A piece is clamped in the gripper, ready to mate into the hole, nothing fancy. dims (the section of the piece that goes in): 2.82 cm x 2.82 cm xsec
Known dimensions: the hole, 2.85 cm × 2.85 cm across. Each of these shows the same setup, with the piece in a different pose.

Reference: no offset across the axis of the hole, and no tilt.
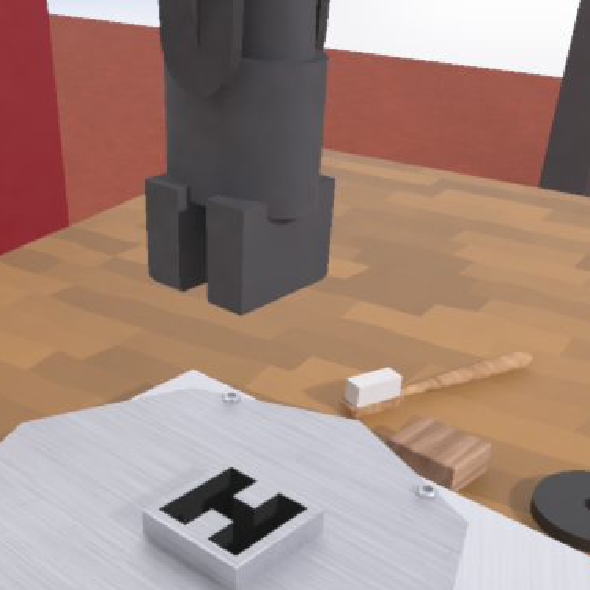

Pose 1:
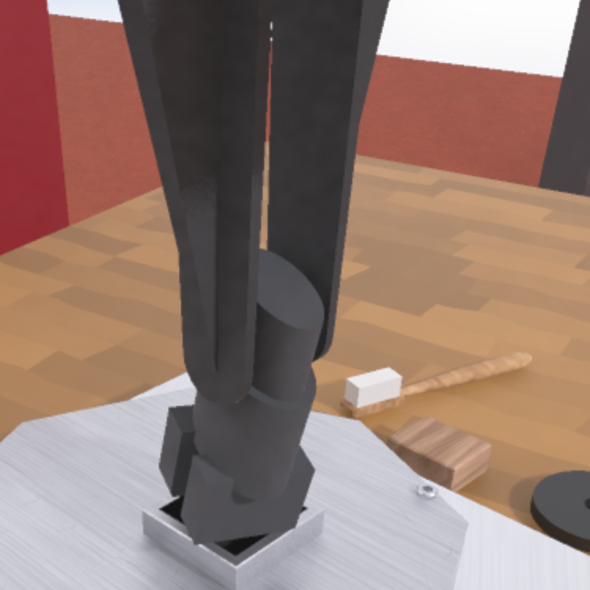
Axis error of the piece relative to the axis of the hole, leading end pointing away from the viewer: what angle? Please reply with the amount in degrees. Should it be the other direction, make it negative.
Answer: 7.9
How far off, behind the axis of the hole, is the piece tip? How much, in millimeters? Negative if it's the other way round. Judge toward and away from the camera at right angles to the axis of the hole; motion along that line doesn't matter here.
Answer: -2.2
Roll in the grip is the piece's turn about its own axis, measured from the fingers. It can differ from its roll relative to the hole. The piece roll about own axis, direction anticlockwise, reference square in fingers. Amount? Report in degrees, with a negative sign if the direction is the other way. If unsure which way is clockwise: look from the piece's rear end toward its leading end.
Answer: -24.5
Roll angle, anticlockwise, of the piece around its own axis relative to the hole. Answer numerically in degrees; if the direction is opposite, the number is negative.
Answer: -24.4

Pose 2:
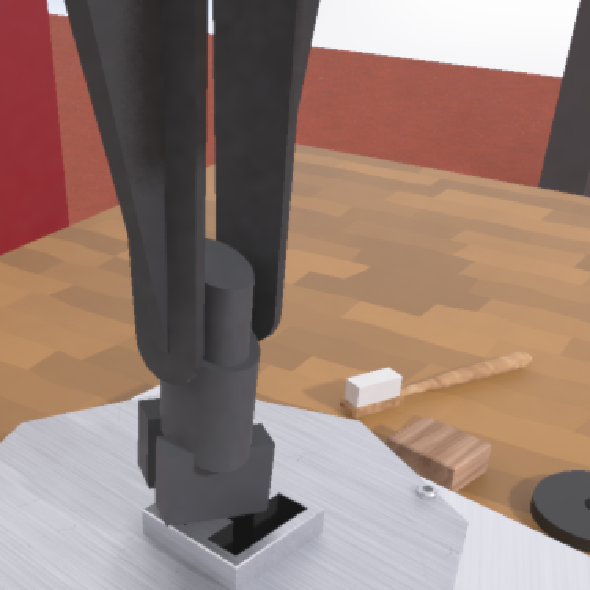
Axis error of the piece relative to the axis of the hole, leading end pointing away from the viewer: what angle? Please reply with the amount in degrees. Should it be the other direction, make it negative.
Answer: 0.4
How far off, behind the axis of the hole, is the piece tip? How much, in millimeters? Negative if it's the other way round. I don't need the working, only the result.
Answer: 6.9
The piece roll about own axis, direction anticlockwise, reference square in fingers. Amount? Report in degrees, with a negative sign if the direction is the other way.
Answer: -31.8
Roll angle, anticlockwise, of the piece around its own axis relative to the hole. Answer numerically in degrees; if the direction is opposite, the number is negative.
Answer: -27.6
